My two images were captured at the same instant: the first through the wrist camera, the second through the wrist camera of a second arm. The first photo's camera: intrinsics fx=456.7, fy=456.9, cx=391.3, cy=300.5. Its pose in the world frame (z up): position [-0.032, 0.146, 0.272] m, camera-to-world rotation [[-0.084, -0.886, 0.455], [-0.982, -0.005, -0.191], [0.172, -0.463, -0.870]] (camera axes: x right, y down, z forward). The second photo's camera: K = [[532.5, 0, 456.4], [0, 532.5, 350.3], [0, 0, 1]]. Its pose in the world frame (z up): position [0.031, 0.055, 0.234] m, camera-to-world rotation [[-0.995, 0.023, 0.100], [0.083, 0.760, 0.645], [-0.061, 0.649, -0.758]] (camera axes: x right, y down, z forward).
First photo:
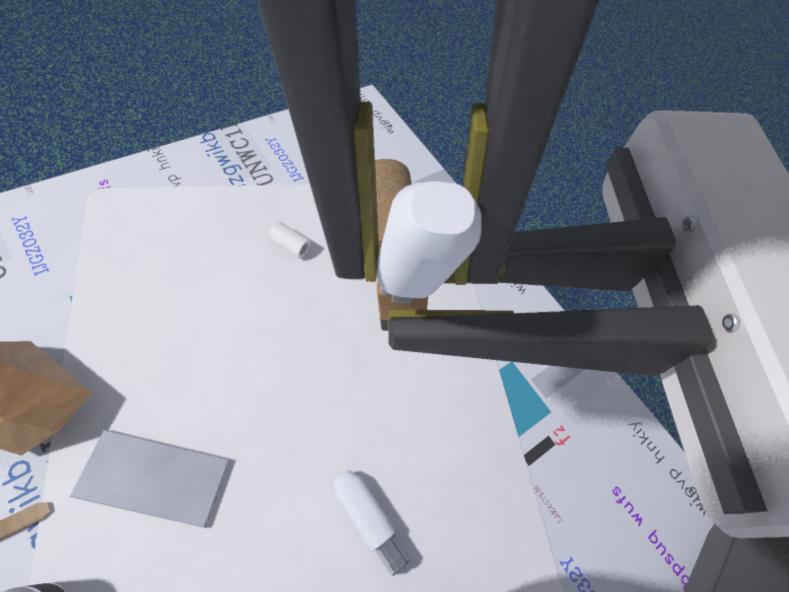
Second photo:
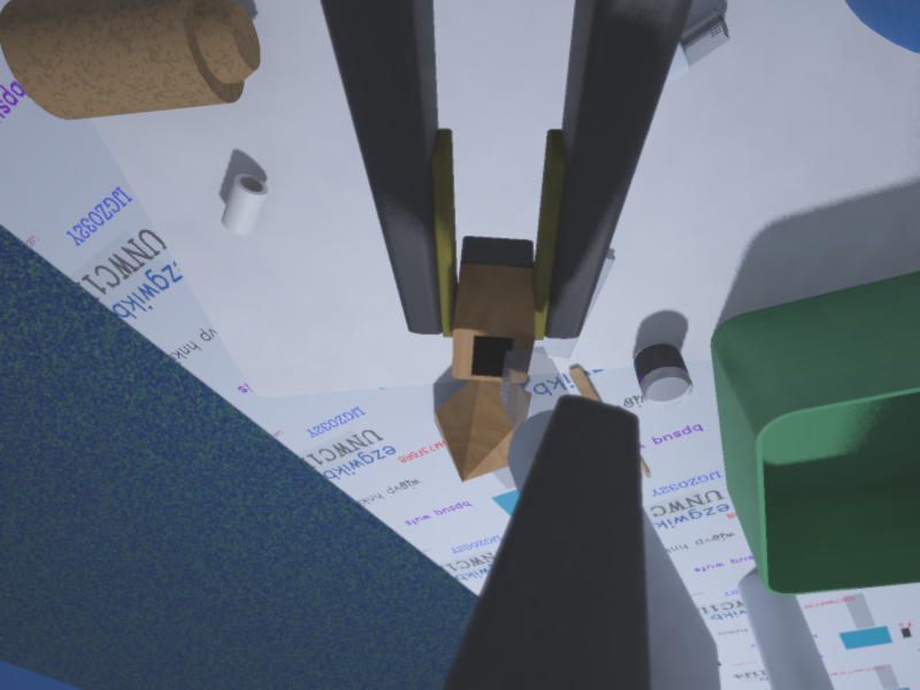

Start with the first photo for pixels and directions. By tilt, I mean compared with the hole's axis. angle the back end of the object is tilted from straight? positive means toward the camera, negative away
+17.8°

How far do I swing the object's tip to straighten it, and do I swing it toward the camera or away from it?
17.8°, toward the camera

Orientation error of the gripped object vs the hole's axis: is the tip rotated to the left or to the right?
left

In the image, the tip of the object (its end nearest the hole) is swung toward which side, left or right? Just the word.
left

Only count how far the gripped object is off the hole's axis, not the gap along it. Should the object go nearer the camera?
No

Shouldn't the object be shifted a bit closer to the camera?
No

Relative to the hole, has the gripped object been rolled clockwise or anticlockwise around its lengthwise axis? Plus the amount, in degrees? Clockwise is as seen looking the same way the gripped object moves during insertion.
clockwise, 1.8°

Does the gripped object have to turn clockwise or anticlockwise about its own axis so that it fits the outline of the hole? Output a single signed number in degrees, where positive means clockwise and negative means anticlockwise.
-1.8
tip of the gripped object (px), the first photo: (401, 284)
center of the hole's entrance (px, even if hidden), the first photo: (403, 273)
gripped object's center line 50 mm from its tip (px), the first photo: (438, 217)
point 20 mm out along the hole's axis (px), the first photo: (402, 230)
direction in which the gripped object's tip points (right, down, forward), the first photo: [-0.10, 0.19, 0.98]
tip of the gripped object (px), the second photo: (519, 371)
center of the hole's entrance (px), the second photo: (491, 357)
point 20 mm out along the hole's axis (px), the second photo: (486, 459)
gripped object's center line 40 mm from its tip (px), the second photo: (620, 599)
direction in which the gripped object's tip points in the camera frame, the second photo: [-0.23, -0.68, 0.70]
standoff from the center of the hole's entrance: 2 mm
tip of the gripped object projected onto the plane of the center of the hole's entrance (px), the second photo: (519, 360)
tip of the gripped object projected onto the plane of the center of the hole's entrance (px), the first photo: (401, 288)

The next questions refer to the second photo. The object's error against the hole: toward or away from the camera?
Away

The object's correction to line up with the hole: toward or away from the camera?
Toward

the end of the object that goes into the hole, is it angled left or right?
left
